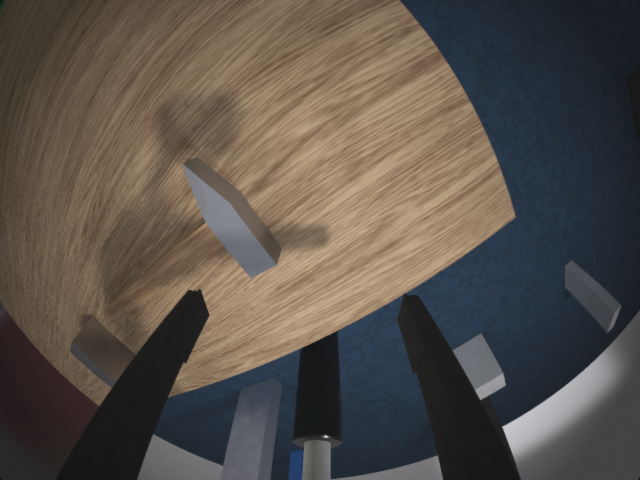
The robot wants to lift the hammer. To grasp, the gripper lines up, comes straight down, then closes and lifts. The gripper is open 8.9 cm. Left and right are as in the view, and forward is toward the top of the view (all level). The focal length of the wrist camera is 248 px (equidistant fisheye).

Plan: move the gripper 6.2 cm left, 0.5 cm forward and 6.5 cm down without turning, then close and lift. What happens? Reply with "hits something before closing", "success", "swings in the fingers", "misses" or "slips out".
success

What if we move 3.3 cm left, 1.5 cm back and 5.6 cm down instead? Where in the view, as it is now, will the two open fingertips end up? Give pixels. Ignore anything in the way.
(199, 264) and (324, 267)

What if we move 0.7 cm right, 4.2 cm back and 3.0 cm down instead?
(248, 323) and (386, 325)

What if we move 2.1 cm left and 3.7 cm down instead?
(199, 260) and (347, 263)

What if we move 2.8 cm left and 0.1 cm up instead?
(158, 298) and (338, 310)

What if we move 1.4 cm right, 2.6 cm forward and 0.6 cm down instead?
(226, 247) and (437, 248)

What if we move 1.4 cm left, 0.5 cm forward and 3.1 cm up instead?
(145, 337) and (383, 357)

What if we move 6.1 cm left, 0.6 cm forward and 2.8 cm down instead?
(140, 257) and (271, 262)

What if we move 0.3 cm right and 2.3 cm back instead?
(223, 336) and (397, 340)
